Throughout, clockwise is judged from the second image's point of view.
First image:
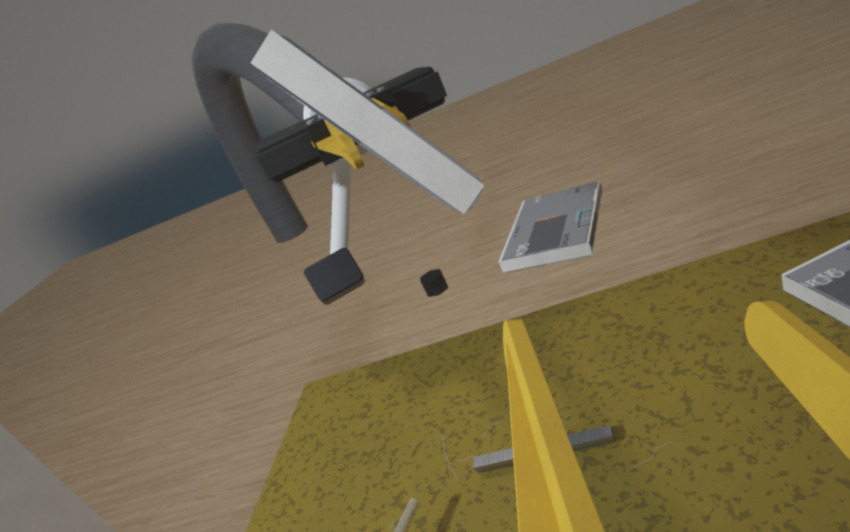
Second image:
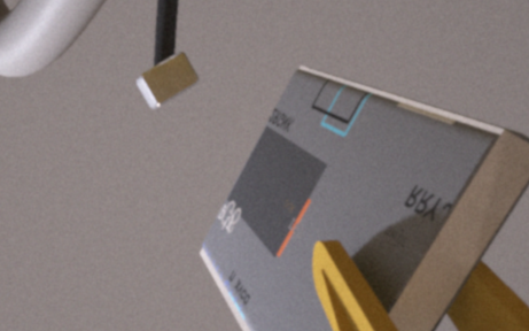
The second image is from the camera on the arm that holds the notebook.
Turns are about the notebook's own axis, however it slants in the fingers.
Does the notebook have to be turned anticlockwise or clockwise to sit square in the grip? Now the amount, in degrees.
29.9 deg anticlockwise
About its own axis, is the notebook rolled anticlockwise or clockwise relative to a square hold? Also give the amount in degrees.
29.9 deg clockwise
